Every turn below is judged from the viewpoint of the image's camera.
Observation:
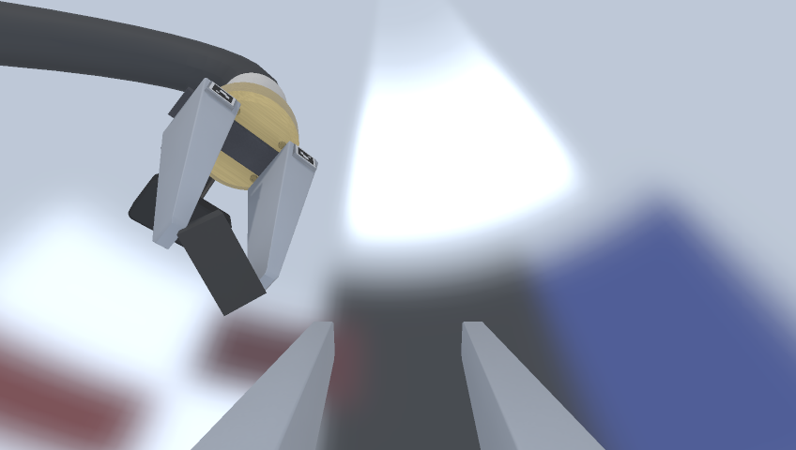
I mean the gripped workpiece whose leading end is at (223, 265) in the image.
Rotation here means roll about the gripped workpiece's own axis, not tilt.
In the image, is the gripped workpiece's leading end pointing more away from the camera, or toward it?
toward

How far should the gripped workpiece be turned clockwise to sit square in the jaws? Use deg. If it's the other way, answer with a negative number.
-30

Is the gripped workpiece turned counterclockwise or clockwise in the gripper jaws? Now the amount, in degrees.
30° clockwise
